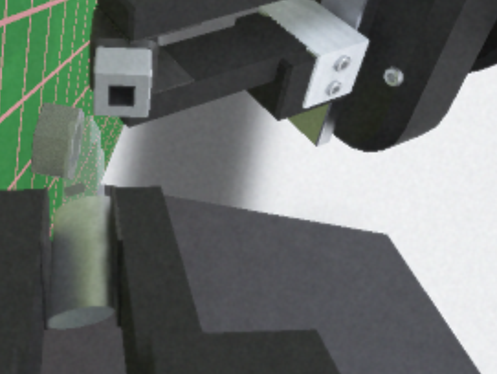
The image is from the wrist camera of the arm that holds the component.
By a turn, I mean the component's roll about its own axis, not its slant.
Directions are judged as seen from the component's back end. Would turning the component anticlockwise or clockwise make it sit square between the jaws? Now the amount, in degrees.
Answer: 25° clockwise
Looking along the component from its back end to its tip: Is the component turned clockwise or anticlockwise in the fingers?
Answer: Anticlockwise
